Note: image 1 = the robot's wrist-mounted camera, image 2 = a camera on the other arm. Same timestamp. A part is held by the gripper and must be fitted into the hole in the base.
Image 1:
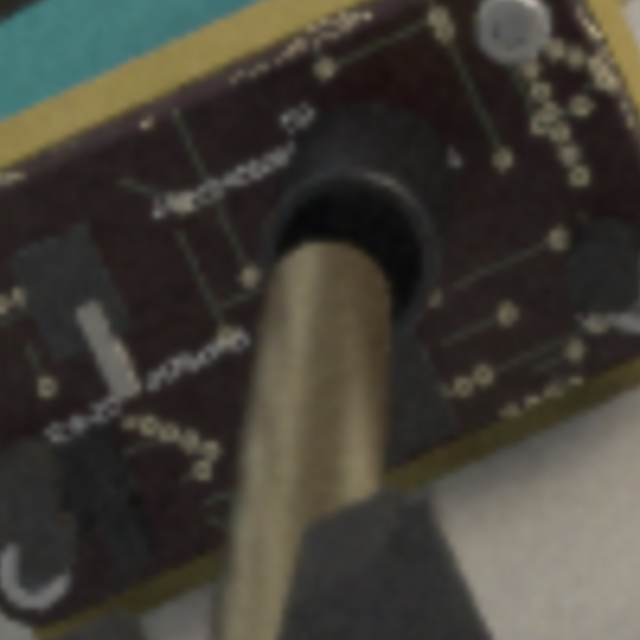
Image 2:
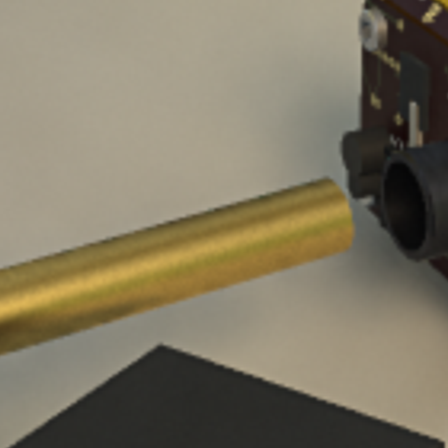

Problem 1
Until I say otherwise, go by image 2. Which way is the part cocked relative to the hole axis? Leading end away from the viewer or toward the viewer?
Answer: away

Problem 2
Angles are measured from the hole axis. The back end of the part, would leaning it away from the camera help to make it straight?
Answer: Yes

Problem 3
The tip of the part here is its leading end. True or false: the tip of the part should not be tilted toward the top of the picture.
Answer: True

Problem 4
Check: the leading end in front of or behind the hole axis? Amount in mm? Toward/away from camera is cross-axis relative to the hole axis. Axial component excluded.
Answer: in front, 0.2 mm

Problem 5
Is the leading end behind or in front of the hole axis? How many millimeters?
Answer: in front, 0.2 mm

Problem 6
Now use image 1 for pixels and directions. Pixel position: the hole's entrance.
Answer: [348, 263]

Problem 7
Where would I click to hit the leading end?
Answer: [325, 307]

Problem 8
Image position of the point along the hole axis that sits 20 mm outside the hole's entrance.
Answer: [317, 370]

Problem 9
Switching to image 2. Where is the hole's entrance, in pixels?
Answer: [405, 206]

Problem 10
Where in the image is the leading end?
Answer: [333, 215]

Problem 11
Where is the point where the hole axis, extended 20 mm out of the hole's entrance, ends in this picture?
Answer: [267, 236]

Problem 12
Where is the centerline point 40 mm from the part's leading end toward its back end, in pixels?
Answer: [48, 298]

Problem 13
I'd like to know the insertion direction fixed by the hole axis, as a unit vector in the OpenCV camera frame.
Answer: [0.87, -0.12, 0.49]

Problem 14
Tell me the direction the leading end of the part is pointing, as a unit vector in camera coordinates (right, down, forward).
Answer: [0.83, -0.16, 0.54]

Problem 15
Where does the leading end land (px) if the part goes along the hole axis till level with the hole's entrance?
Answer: [404, 199]

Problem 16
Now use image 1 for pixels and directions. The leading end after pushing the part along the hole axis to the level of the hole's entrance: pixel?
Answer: [341, 254]

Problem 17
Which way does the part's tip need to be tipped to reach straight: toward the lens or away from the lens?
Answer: Toward the lens, by 2°.

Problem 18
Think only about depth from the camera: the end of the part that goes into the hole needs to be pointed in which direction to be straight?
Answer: Toward the camera
